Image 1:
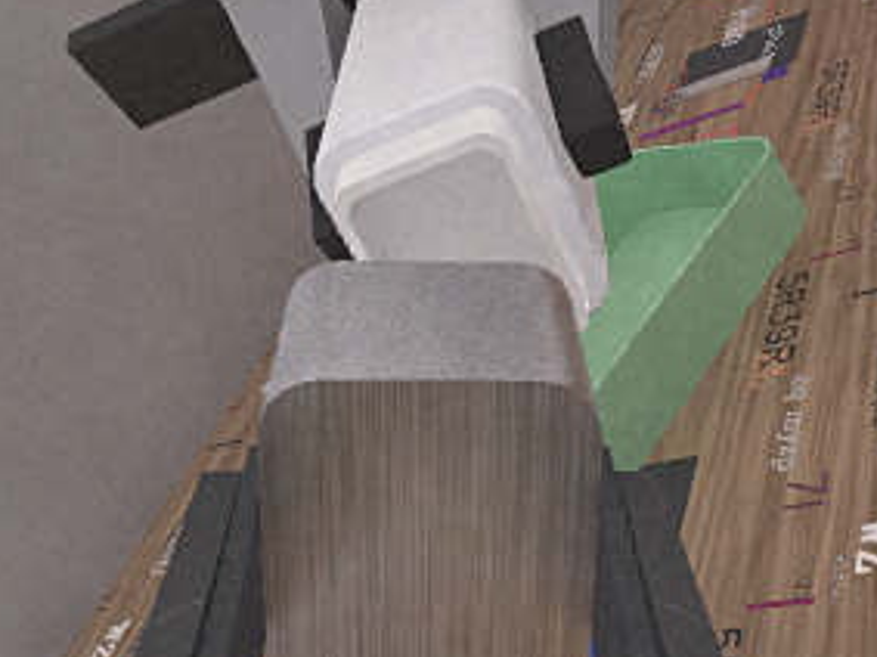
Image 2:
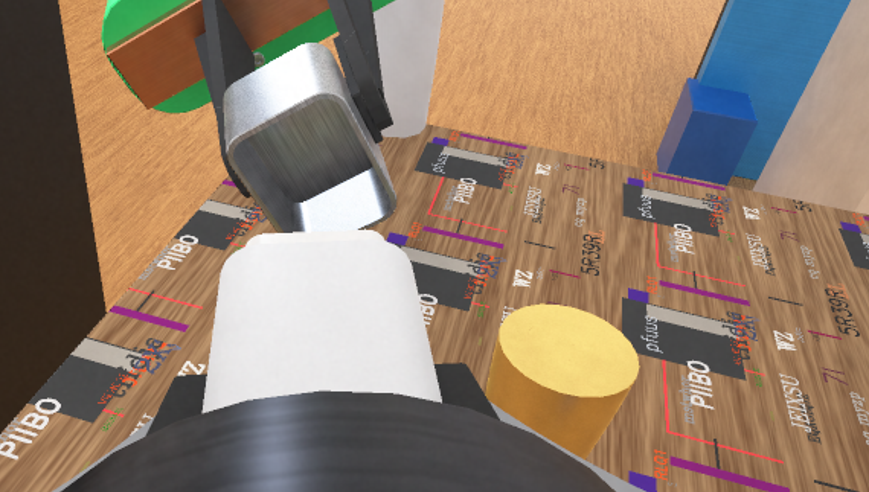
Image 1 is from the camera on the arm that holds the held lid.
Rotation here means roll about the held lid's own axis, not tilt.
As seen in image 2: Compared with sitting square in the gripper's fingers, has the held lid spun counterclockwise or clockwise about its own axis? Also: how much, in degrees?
Counterclockwise, 0.3°
